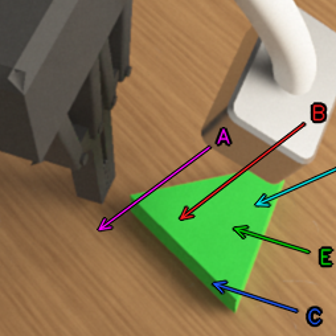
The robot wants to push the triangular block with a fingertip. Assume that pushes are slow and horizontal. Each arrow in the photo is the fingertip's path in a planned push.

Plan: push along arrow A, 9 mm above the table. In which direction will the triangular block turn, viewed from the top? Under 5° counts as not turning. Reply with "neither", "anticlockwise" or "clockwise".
anticlockwise
